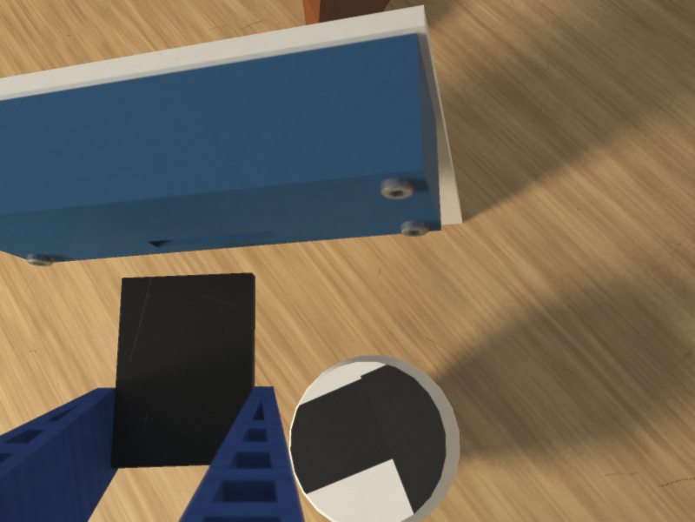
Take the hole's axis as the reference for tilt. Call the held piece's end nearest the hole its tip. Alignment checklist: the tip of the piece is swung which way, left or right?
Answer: left
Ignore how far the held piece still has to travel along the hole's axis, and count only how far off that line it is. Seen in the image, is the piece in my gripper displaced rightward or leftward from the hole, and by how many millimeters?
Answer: Leftward, 4.6 mm
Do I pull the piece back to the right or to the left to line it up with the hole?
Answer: right
